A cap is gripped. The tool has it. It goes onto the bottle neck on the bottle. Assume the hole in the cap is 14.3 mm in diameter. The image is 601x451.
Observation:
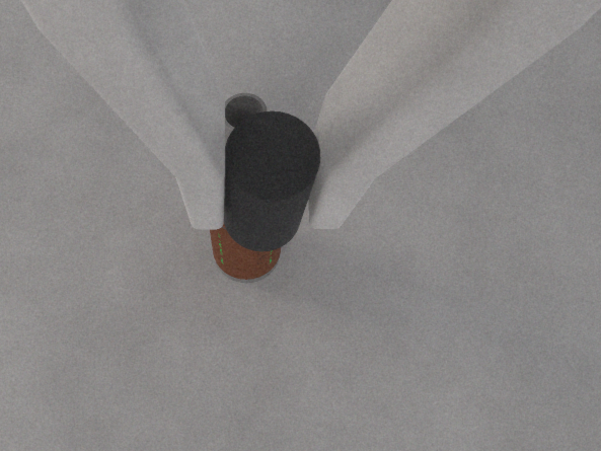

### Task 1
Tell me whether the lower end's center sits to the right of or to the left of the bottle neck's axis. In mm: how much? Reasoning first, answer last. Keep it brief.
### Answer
Lower end at [261, 215], bottle neck at [243, 112]
Gap along the axis ≈ 8.9 mm
Pushed straight on, it lands at [261, 231]
Its miss has a component of 17.5 px to the right
Scale that way ≈ 3.89 px/mm
Offset = 17.5 / 3.89 = 4.5 mm
Answer: Right, 4.5 mm

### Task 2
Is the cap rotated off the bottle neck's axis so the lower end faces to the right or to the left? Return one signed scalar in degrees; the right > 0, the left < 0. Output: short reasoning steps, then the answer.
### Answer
Lower end at [261, 215]
20 mm back along its center line: [268, 176]
If it were straight, that would be at [263, 169]
The difference has a component of 5.3 px to the right
At about 4.88 px/mm, that's 5.3 / 4.88 = 1.1 mm
Its tail end leans asin(1.1 / 20) = 3° that way, so its lower end points to the left
Answer: -3

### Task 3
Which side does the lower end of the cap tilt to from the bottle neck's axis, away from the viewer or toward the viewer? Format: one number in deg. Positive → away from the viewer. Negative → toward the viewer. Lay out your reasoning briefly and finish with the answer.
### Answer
Lower end at [261, 215]
20 mm back along its center line: [268, 176]
If it were straight, that would be at [263, 169]
The difference has a component of 7.1 px toward the viewer
At about 4.33 px/mm, that's 7.1 / 4.33 = 1.6 mm
Its tail end leans asin(1.6 / 20) = 5° that way, so its lower end points away from the viewer
Answer: 5

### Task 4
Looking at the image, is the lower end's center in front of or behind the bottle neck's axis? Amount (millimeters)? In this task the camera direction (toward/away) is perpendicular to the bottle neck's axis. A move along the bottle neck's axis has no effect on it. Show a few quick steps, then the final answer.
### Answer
Lower end at [261, 215], bottle neck at [243, 112]
Gap along the axis ≈ 8.9 mm
Pushed straight on, it lands at [261, 231]
Its miss has a component of 119.6 px toward the viewer
Scale that way ≈ 3.45 px/mm
Offset = 119.6 / 3.45 = 34.7 mm
Answer: In front, 34.7 mm
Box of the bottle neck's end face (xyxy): [220, 92, 267, 132]
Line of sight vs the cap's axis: 23°
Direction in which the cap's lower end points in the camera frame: [0.02, 0.18, 0.98]
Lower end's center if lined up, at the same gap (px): [243, 90]
